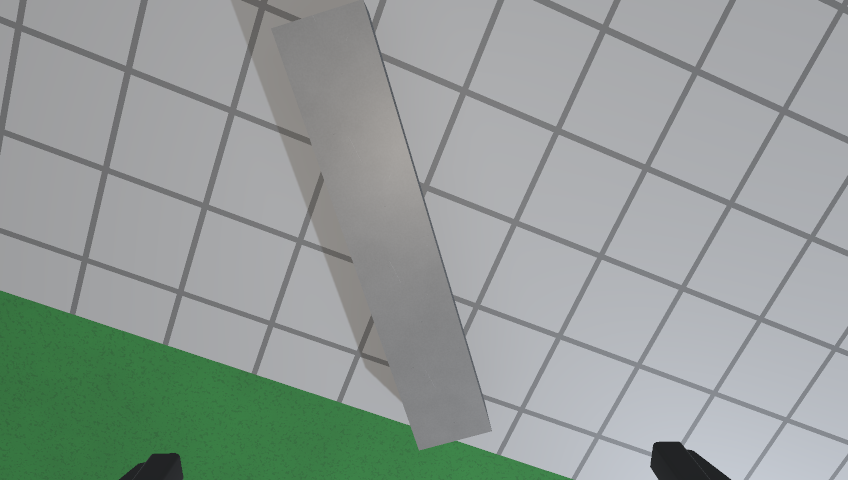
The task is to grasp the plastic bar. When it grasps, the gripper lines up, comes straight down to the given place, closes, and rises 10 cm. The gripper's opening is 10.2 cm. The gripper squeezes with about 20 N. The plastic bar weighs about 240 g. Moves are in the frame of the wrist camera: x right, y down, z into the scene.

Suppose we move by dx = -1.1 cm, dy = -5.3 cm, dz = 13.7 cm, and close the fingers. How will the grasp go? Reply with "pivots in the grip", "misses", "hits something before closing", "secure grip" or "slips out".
secure grip

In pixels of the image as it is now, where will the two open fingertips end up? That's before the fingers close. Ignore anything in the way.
(297, 230) and (500, 227)
